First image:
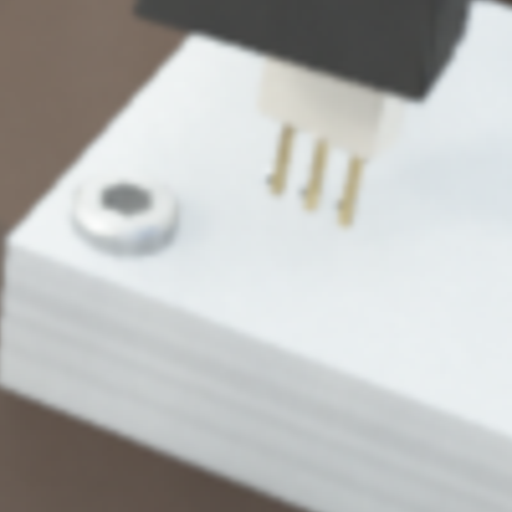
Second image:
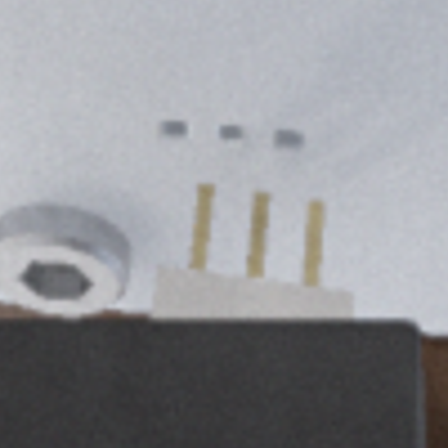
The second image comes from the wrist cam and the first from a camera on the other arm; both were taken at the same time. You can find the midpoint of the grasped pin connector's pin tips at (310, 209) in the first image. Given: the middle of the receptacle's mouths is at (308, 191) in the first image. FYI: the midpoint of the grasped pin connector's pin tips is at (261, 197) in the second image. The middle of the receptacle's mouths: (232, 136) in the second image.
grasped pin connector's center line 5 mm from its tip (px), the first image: (323, 143)
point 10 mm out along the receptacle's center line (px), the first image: (325, 67)
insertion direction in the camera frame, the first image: [-0.03, 0.81, 0.59]
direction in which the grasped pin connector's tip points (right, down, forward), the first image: [-0.09, 0.85, 0.51]
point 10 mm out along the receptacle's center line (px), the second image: (213, 324)
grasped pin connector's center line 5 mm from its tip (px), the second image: (254, 280)
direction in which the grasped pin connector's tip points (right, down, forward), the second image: [0.00, -0.84, 0.54]
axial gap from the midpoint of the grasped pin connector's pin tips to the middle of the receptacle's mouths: 1.1 mm
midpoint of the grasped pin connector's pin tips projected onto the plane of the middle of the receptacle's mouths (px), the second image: (263, 178)
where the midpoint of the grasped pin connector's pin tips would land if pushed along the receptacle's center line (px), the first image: (308, 222)

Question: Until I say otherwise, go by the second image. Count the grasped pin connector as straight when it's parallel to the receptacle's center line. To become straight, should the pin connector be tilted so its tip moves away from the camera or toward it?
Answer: It should be tilted so its tip moves toward the camera.

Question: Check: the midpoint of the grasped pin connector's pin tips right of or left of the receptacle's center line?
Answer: right

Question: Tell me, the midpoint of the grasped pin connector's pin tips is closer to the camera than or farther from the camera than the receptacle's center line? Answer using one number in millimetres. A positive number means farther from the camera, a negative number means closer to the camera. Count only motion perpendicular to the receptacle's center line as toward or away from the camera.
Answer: 2.9

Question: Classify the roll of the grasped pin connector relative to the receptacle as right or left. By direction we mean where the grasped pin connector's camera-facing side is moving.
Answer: right

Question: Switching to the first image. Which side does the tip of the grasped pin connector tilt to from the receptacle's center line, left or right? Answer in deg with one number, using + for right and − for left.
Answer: -3

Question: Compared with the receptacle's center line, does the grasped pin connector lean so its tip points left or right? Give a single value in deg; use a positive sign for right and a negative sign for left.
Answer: -3
